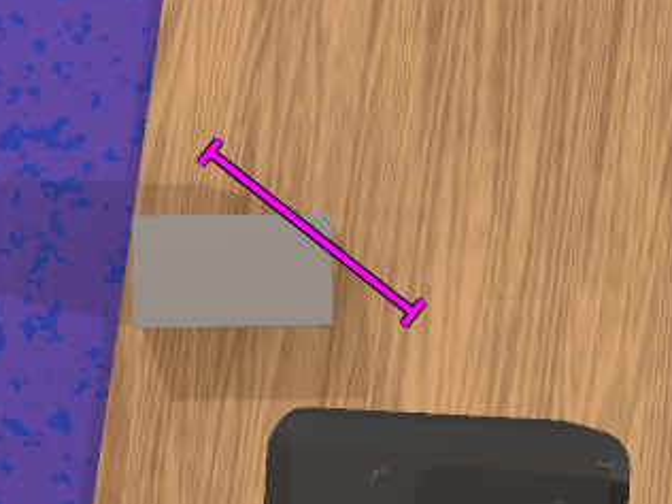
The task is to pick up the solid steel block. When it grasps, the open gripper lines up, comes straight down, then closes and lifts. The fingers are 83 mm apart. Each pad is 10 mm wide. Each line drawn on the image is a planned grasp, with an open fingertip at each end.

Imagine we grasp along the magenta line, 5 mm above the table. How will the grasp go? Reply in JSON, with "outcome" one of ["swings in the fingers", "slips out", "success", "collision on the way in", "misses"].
{"outcome": "slips out"}
